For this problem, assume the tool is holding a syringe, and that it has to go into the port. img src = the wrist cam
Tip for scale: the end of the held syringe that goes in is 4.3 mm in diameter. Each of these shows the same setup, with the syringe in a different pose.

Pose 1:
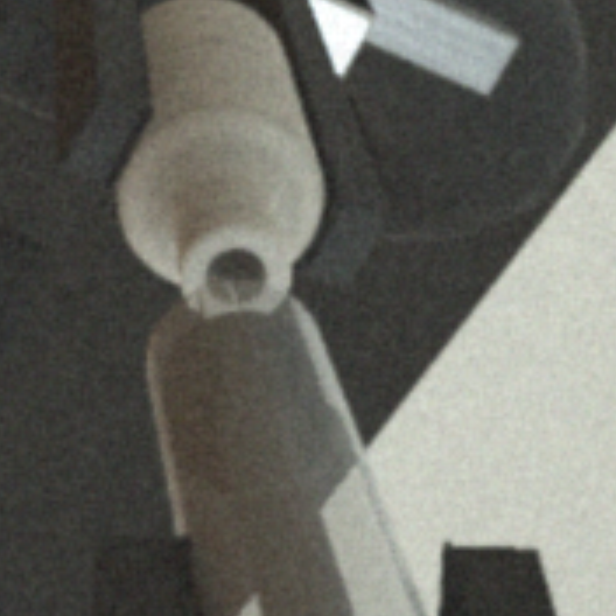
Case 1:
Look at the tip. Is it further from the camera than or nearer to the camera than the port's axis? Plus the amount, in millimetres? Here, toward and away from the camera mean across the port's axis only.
Nearer, 3.5 mm
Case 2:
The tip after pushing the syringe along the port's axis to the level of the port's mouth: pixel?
(207, 250)

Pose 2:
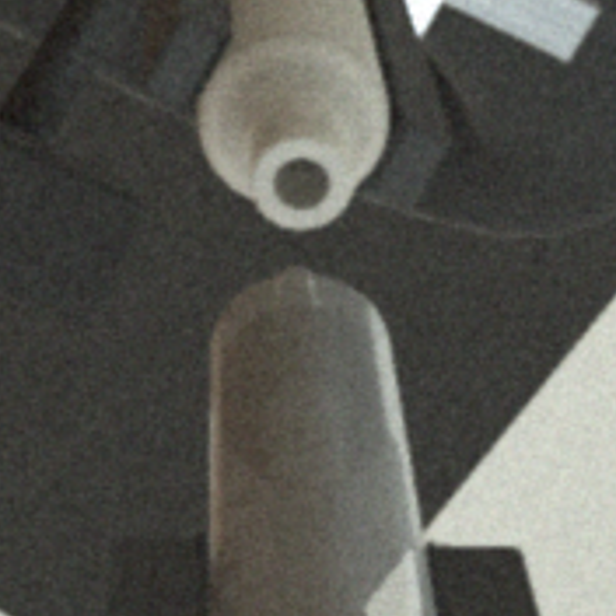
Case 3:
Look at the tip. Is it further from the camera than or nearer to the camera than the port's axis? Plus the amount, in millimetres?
Nearer, 3.0 mm
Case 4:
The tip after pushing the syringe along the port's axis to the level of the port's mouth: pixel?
(281, 161)

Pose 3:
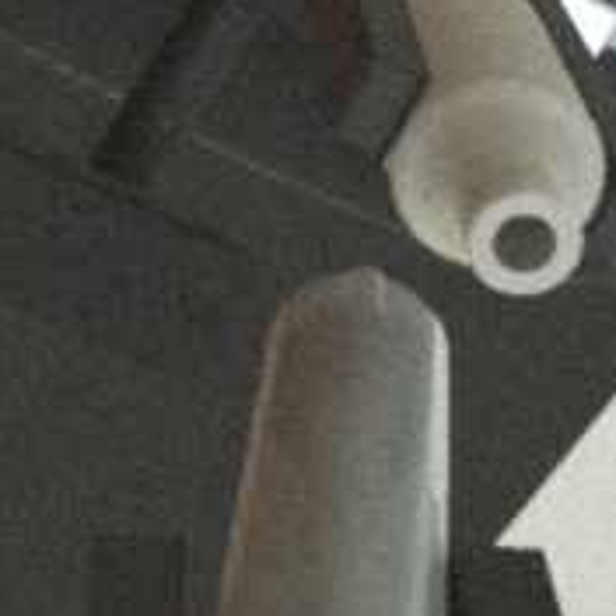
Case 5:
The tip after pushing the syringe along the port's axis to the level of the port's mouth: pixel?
(360, 255)

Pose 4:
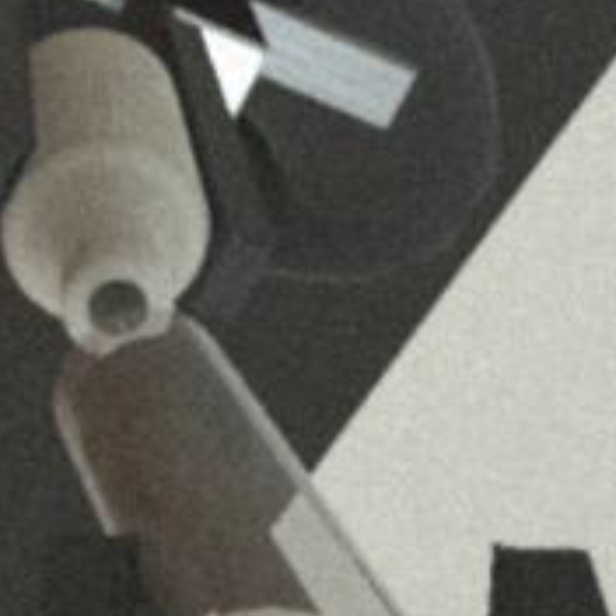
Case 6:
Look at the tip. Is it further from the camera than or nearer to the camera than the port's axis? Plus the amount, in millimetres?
Nearer, 1.1 mm
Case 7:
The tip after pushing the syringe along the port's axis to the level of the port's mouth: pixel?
(103, 300)

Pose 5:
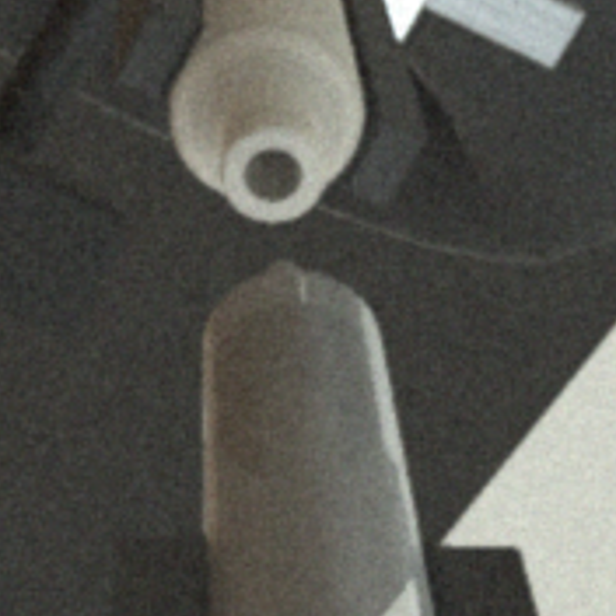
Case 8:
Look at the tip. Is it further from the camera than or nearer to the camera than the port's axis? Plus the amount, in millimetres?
0.0 mm
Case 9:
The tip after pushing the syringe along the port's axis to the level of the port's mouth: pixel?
(273, 175)

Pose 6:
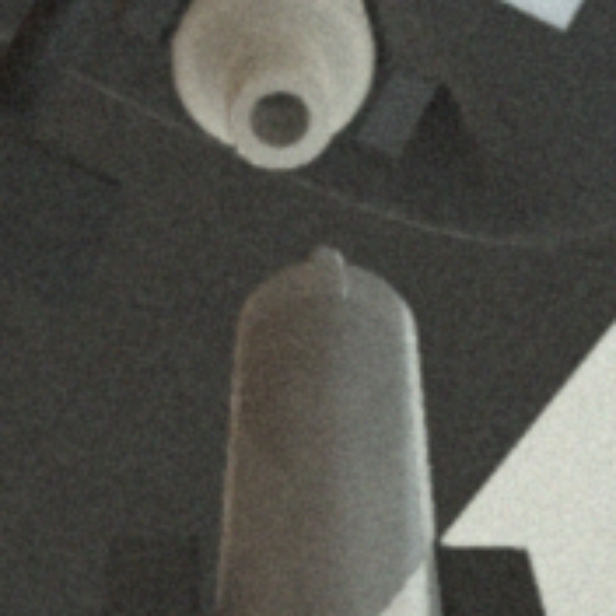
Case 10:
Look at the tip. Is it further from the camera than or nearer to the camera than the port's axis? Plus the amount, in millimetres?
Further, 7.7 mm
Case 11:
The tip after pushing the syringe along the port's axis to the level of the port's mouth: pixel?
(313, 183)
